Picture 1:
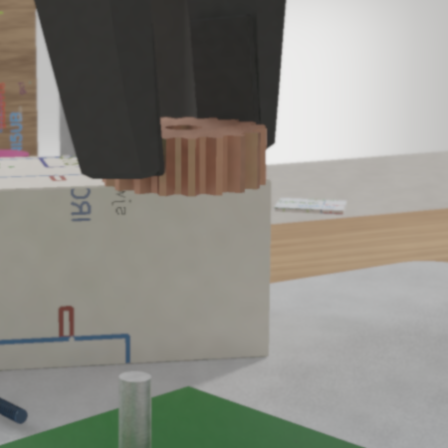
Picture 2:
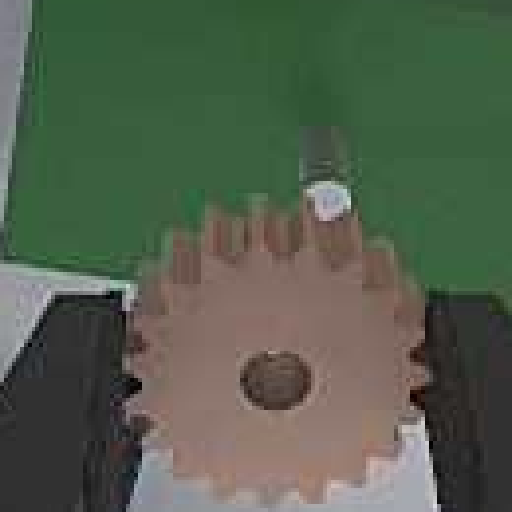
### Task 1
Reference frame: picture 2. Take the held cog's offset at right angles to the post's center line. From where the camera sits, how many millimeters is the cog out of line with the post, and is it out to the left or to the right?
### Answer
7.6 mm, to the left
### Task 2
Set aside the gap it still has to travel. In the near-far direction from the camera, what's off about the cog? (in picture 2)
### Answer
It's too near the camera.
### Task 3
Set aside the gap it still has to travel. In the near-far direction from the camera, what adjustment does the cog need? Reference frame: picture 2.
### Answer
Move it farther from the camera.
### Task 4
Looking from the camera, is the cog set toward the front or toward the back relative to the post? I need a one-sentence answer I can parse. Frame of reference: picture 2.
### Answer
It is set toward the front.
